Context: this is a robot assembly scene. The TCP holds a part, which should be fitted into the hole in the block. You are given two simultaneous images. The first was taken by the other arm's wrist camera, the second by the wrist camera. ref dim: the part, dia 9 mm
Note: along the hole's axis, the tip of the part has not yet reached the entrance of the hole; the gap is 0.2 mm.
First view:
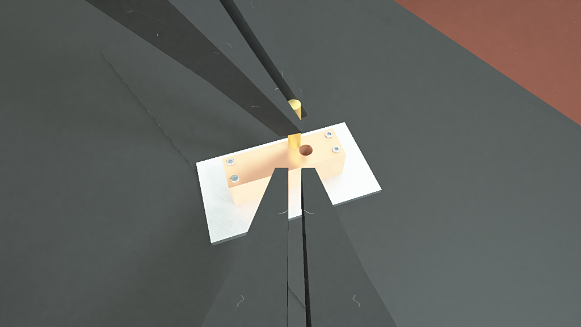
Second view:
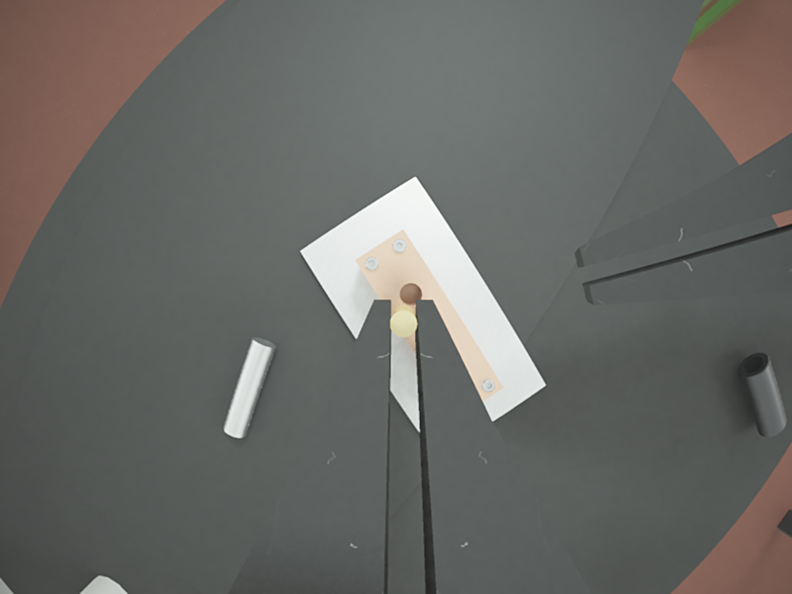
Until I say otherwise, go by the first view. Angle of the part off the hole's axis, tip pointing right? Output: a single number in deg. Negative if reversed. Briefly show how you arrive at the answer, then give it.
Tip at (294, 144)
30 mm back along its center line: (293, 115)
If it were straight, that would be at (293, 116)
The difference has a component of 0.0 px right
At about 1.55 px/mm, that's 0.0 / 1.55 = 0.0 mm
Its rear end leans asin(0.0 / 30) = 0° that way
=> 0
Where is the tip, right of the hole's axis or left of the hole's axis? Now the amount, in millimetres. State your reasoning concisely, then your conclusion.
Tip at (294, 144), hole at (305, 150)
Gap along the axis ≈ 0.2 mm
Pushed straight in, it lands at (294, 144)
Its miss has a component of 11.1 px left
Scale that way ≈ 1.39 px/mm
Offset = 11.1 / 1.39 = 8.0 mm
=> 8.0 mm left
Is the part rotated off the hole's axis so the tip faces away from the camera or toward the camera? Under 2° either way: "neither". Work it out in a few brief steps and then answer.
If it were straight, the part would be seen about 37° from end-on
It's seen about 38° from end-on
Its rear end leans 38 - 37 = 1° away from the camera, so its tip points toward the camera
=> neither
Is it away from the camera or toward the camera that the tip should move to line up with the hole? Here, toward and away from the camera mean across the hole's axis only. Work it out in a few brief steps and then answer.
Tip at (294, 144), hole at (305, 150)
Gap along the axis ≈ 0.2 mm
Pushed straight in, it lands at (294, 144)
Its miss has a component of 5.7 px away from the camera
Scale that way ≈ 1.12 px/mm
Offset = 5.7 / 1.12 = 5.1 mm
=> Toward
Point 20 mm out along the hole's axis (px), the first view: (306, 132)
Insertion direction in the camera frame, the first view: [0.03, 0.55, 0.84]
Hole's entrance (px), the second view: (410, 294)
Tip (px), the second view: (404, 315)
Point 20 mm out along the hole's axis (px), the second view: (412, 295)
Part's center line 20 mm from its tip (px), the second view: (403, 318)
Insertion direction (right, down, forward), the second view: [0.00, -0.02, 1.00]
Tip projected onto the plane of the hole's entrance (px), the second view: (404, 315)
